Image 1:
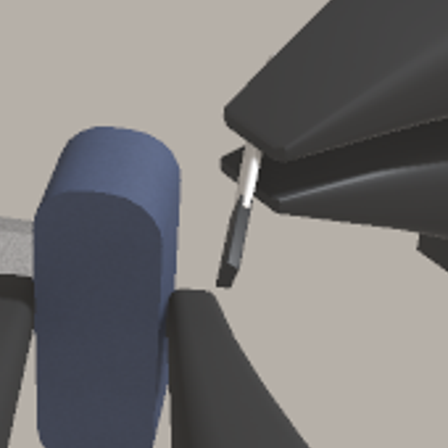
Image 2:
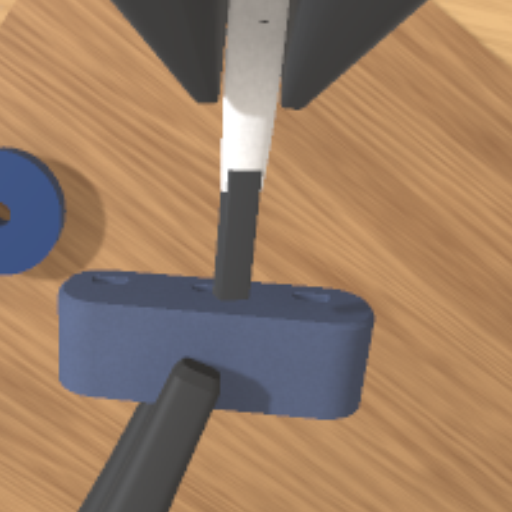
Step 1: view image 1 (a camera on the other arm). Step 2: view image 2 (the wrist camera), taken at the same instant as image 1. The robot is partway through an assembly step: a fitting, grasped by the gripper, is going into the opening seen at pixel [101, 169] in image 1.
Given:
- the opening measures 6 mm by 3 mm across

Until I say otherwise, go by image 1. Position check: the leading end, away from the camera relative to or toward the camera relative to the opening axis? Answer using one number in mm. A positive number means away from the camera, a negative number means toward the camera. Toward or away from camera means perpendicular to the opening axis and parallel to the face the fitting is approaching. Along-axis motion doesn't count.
17
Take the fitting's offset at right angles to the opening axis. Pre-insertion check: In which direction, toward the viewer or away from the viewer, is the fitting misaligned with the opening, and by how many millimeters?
Away from the viewer, 17 mm
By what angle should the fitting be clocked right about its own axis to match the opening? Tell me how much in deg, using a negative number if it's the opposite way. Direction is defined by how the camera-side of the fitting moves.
-16
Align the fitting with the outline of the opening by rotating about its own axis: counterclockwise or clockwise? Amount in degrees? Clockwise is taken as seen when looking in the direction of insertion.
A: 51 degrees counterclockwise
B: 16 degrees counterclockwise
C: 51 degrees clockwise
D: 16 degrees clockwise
D
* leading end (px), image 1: [227, 276]
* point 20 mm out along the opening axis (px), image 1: [128, 98]
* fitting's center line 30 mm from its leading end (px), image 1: [249, 169]
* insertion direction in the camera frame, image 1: [-0.17, 0.59, -0.79]
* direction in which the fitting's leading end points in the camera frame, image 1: [-0.17, 0.59, -0.79]
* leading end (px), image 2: [232, 297]
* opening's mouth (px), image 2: [109, 280]
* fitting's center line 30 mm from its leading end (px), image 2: [252, 75]
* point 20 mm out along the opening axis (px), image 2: [112, 160]
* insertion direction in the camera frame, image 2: [-0.04, 0.90, 0.43]
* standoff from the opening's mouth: 6 mm
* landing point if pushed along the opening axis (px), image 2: [228, 335]
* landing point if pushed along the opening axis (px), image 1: [222, 301]
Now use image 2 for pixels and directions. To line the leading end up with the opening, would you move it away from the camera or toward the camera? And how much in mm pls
away, 20 mm
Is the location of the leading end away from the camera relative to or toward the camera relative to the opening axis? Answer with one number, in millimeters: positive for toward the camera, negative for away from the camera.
20
